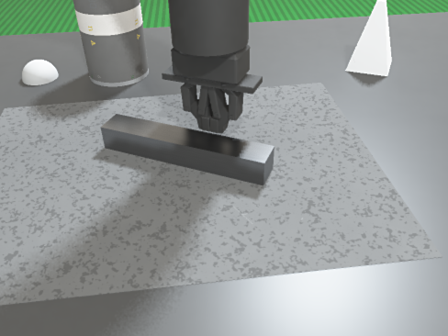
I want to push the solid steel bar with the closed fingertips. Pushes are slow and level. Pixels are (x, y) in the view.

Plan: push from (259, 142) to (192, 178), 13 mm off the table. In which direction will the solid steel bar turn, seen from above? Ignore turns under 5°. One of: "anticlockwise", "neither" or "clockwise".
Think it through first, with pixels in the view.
In the view, it goes mostly left.
The center of mass is at (184, 147).
The push's line passes below the center of mass.
Pushing left, below the center of mass, turns it clockwise.
Answer: clockwise
